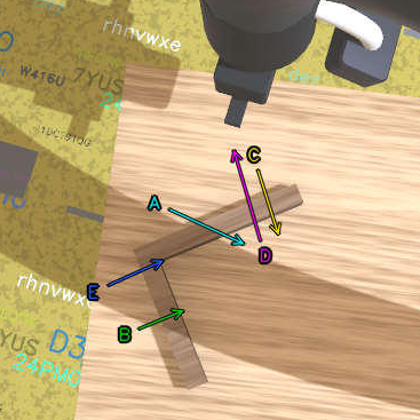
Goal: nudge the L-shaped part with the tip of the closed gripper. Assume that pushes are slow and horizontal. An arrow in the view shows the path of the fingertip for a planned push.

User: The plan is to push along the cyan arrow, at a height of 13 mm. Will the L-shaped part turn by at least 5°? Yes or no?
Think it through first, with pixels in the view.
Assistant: The push goes from (169, 209) to (242, 243).
In the view, it goes mostly right.
The center of mass is at (200, 268).
The push's line passes above the center of mass.
Pushing right, above the center of mass, turns it clockwise.
Answer: Yes
